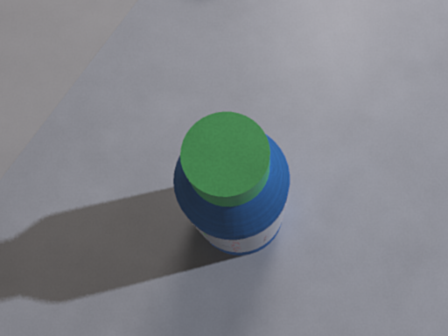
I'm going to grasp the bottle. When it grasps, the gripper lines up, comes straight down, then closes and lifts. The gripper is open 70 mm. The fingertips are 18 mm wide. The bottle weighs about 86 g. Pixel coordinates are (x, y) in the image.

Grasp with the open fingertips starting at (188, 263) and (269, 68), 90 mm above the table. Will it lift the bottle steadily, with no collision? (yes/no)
yes
